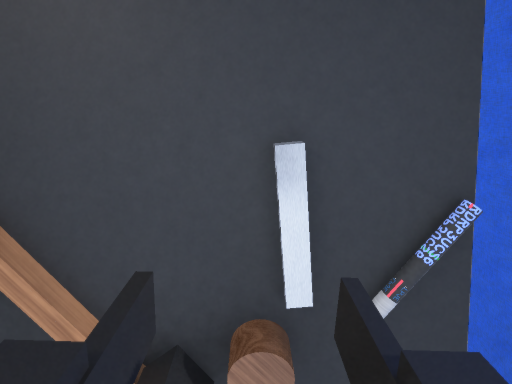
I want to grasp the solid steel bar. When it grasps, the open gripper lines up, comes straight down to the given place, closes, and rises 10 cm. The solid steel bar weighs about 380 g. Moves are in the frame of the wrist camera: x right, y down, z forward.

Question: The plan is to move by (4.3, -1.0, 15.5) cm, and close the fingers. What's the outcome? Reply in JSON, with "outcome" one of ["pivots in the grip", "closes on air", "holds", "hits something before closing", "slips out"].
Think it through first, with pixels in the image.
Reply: Open fingertips: (268, 223) and (340, 225)
Their height above the table: 0.5 cm
Way in: clear.
The fingers overlap it by 1.1 cm from their tips.
Width at the pads: 2.1 cm
Once gripped, the pads press on it head-on.
Weight: about 380 g
Center of mass: (293, 227), 0.2 cm horizontally from the middle of where it's gripped
The pads can hold that.
Answer: {"outcome": "holds"}
